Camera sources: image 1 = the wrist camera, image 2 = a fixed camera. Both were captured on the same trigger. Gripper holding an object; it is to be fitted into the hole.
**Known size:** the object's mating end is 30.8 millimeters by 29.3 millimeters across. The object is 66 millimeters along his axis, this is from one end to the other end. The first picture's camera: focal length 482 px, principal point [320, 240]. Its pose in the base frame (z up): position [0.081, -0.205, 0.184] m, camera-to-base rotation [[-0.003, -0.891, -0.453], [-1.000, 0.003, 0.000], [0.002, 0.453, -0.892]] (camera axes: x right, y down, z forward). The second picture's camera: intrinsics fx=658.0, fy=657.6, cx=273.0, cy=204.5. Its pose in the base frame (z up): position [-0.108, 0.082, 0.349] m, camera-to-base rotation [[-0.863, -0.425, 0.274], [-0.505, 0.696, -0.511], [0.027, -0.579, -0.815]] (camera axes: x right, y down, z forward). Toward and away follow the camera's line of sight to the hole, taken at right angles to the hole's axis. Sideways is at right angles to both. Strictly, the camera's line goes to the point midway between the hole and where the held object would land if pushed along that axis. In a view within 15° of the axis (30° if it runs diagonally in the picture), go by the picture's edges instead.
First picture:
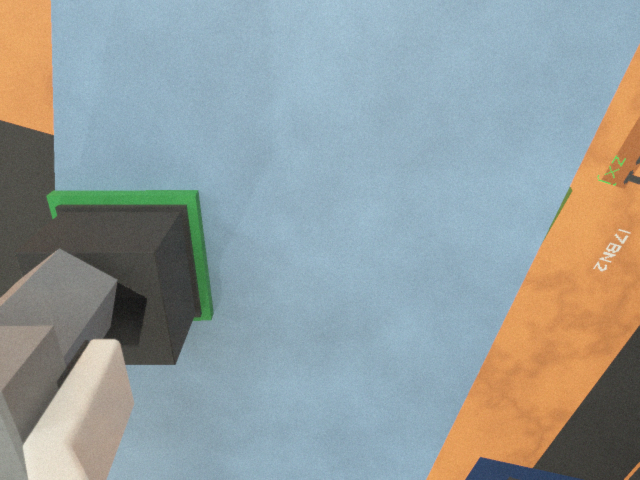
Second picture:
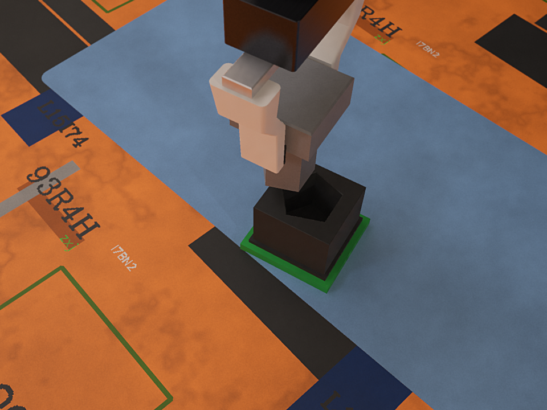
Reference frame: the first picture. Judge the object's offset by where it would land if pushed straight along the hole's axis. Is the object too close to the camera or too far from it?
Too close
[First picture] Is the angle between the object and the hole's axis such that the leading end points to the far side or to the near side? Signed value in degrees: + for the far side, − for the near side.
0
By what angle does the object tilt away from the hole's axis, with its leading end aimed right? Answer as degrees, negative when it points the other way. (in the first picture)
0
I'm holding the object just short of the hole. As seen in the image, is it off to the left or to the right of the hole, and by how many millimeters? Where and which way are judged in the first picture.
To the left, 11 mm
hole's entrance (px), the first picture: [99, 312]
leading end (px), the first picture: [71, 293]
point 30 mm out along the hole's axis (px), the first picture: [59, 371]
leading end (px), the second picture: [286, 170]
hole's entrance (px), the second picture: [310, 196]
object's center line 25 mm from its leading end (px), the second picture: [288, 142]
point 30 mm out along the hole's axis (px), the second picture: [314, 164]
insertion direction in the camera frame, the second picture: [-0.03, 0.58, 0.81]
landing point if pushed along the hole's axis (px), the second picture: [285, 184]
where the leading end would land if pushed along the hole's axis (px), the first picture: [89, 272]
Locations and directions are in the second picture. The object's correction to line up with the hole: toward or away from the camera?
Toward
